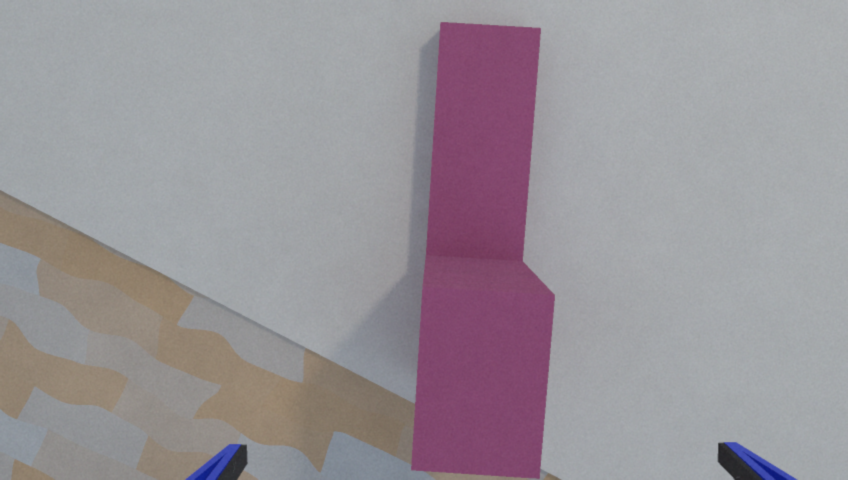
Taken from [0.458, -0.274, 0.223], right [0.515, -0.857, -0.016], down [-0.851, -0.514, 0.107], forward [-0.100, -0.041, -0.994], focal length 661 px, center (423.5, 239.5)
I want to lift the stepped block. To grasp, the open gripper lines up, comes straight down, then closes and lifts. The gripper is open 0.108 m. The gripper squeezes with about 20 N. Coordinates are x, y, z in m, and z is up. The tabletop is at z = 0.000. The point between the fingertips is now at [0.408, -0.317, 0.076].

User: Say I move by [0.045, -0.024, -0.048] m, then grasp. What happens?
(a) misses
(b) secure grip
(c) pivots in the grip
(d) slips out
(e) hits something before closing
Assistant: e

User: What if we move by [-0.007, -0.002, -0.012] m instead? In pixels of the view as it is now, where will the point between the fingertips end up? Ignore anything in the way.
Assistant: [470, 460]
